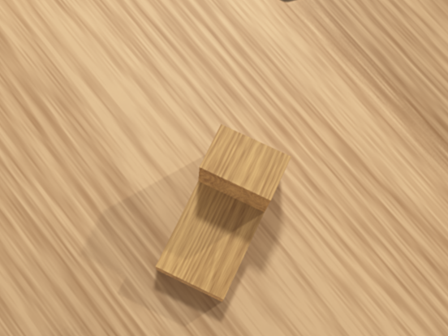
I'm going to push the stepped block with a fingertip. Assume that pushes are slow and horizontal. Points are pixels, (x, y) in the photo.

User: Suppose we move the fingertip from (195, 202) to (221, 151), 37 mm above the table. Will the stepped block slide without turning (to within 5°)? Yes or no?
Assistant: No
